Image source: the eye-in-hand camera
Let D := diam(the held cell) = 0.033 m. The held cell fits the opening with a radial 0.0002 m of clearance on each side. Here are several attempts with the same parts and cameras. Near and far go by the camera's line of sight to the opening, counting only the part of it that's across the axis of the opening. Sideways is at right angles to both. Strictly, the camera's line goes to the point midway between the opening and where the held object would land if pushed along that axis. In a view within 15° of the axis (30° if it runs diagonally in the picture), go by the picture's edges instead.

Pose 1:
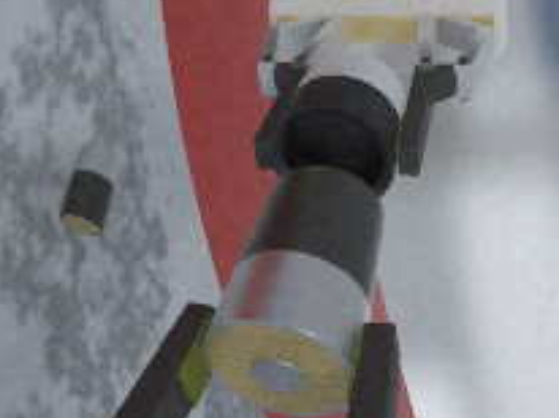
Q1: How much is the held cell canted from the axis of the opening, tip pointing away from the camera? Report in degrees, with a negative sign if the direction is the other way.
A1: 1.1

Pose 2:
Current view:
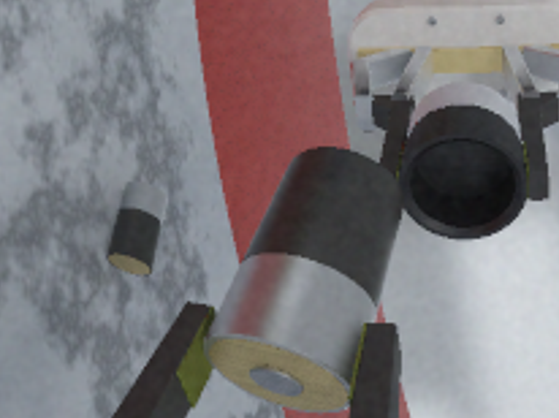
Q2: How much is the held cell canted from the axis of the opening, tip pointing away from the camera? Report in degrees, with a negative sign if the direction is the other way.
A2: -14.0
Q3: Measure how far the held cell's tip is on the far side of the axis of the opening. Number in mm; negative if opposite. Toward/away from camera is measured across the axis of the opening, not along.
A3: -9

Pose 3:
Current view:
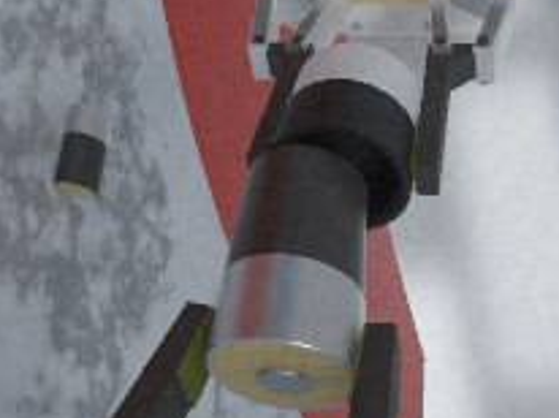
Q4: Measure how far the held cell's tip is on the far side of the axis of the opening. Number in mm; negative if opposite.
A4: 3

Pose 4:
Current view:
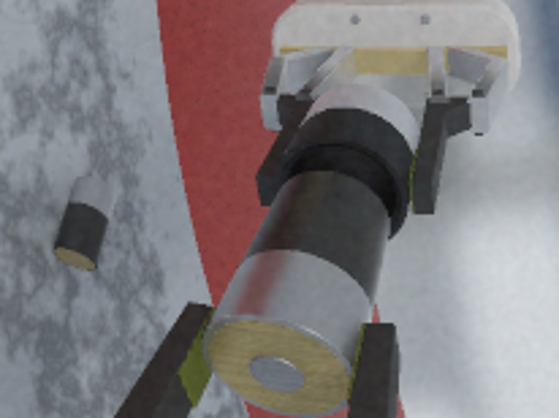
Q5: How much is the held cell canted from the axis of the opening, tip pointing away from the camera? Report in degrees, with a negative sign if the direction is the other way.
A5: 0.0
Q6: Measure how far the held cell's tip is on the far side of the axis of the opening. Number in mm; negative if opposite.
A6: 0

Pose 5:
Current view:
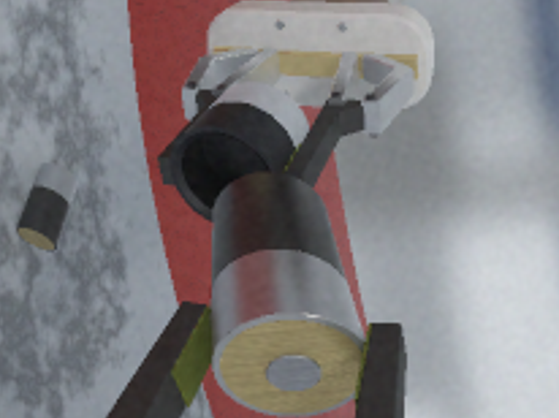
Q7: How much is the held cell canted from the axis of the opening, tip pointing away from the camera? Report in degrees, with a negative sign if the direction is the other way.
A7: 11.3
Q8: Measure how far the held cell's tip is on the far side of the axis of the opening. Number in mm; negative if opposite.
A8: -22

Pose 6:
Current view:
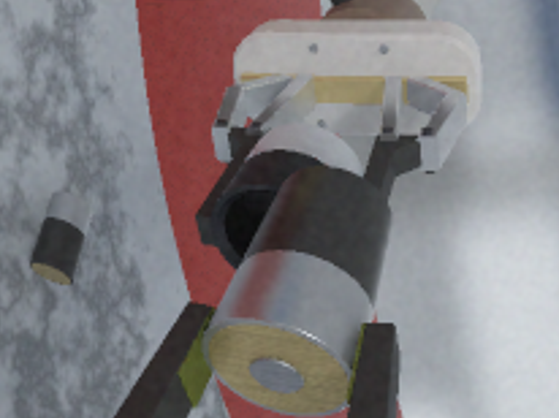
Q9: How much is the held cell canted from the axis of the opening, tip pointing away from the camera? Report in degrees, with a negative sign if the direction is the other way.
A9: -2.6
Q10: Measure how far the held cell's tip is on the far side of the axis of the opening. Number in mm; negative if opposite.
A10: -21

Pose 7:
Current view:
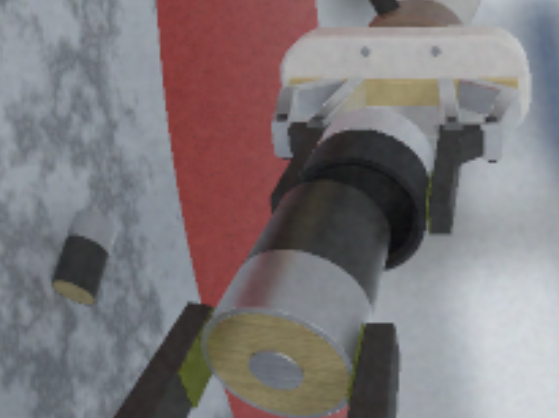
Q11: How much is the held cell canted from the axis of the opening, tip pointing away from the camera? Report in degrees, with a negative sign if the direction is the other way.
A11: 0.0

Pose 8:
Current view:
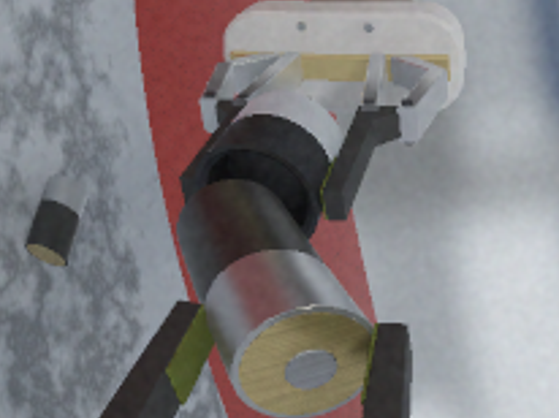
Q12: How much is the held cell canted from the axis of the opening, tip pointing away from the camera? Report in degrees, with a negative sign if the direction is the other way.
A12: 21.3
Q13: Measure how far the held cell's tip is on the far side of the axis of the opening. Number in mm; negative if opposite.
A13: -3
